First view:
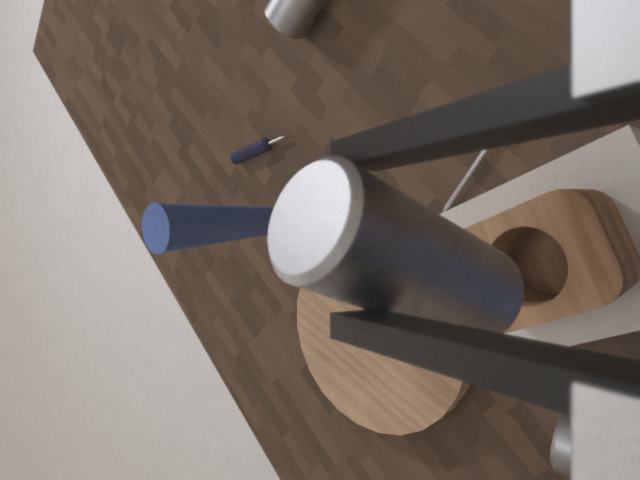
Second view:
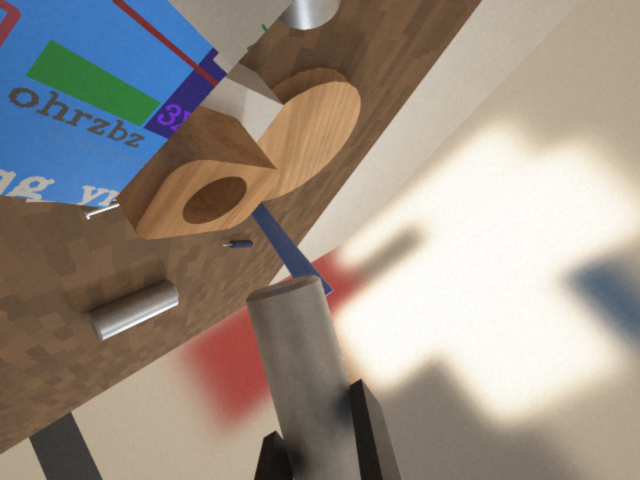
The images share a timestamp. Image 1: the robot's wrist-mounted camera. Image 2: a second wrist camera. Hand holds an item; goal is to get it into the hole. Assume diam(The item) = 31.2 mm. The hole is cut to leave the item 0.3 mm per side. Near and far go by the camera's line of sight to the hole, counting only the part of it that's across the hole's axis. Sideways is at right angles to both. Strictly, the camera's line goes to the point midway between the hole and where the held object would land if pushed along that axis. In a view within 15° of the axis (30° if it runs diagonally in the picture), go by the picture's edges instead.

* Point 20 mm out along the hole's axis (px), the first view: (505, 273)
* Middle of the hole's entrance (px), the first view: (524, 266)
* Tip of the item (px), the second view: (282, 284)

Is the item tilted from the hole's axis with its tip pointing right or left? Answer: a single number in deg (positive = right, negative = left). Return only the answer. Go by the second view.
19

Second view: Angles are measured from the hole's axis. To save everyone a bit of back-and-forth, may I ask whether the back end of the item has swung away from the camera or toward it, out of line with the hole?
Away

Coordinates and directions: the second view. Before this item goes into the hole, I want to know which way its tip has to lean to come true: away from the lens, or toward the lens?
Away from the lens
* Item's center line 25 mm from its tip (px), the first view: (434, 275)
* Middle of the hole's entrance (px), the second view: (216, 201)
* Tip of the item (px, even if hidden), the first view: (479, 295)
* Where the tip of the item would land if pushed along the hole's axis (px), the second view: (219, 195)
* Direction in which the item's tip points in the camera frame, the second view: [-0.28, -0.96, 0.04]

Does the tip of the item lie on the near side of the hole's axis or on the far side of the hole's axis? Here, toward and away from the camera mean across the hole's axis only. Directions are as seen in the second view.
Near side
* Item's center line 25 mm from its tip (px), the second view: (298, 344)
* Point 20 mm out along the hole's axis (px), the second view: (240, 235)
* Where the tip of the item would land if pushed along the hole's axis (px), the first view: (532, 275)

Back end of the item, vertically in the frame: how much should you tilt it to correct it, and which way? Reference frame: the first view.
23°, down

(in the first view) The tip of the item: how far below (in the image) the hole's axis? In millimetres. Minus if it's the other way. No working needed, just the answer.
4.1

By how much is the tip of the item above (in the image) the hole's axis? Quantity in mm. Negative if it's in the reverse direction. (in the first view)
-4.1
